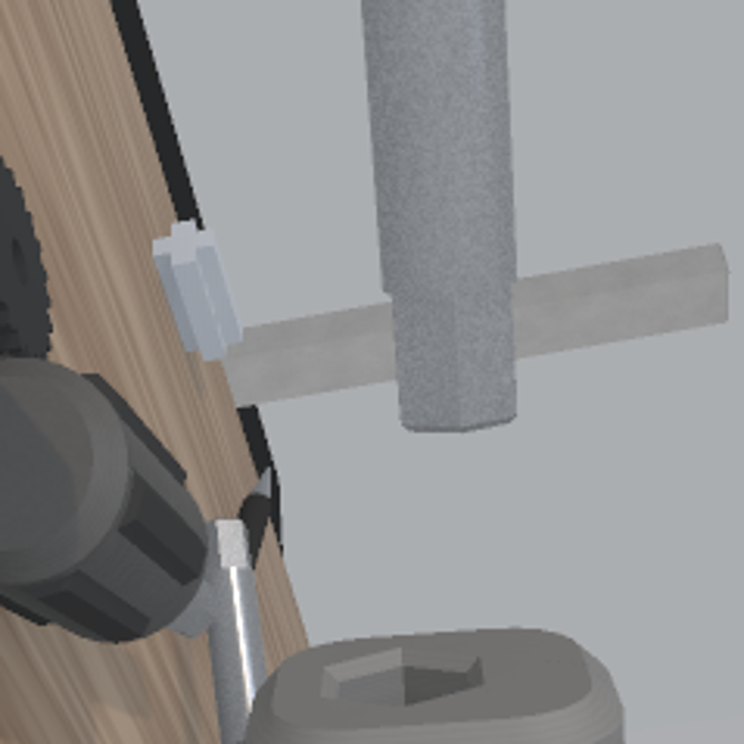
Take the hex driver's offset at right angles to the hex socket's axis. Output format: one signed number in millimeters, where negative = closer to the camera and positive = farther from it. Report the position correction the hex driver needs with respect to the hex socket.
-17

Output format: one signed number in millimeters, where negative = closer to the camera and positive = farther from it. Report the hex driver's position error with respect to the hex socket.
17

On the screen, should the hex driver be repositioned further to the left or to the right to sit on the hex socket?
It should be repositioned further to the left.

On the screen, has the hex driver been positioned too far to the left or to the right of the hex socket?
It has been positioned too far to the right.
